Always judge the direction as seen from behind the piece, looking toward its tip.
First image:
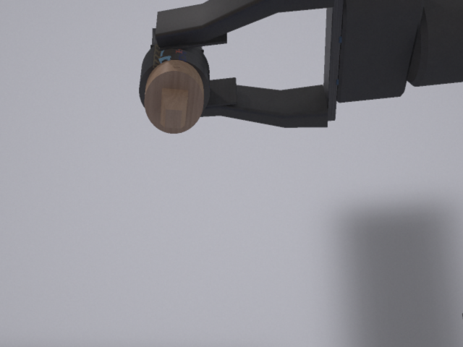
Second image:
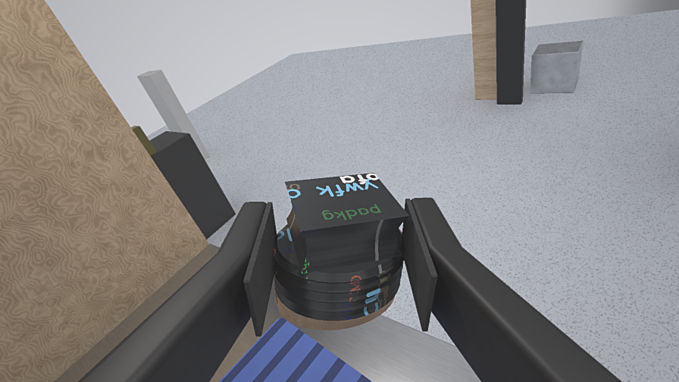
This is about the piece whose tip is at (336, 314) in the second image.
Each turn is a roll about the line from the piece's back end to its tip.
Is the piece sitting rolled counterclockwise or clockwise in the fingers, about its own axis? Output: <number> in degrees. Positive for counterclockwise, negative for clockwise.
15
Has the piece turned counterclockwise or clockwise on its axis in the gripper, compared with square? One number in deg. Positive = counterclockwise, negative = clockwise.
15
